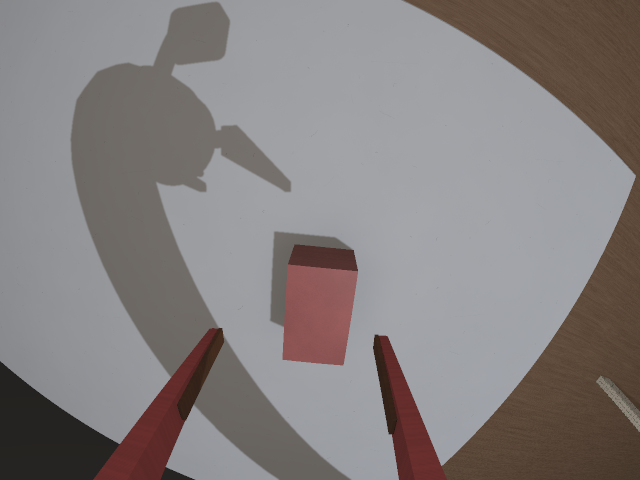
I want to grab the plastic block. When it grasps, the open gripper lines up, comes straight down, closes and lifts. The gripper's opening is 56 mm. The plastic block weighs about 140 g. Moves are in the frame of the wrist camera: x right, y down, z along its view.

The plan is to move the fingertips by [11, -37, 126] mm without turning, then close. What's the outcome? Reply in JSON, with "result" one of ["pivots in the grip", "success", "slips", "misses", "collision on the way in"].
{"result": "misses"}

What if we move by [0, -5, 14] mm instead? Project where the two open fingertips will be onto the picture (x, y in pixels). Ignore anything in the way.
[232, 313] and [368, 318]

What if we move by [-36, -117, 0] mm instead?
[155, 54] and [279, 41]

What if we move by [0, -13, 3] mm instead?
[224, 299] and [373, 304]

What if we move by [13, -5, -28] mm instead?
[239, 347] and [433, 351]

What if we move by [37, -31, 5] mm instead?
[322, 253] and [464, 256]

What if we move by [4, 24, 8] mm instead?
[242, 383] and [379, 389]

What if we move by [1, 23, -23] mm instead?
[213, 416] and [383, 426]
